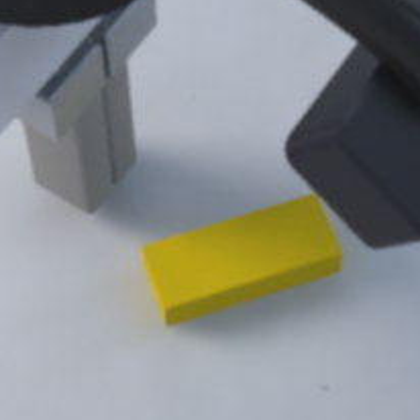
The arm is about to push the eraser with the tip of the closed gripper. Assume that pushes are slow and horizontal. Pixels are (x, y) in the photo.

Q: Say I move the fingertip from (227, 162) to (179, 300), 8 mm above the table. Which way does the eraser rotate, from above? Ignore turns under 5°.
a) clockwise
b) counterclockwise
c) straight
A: b

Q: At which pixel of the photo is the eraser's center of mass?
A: (241, 259)
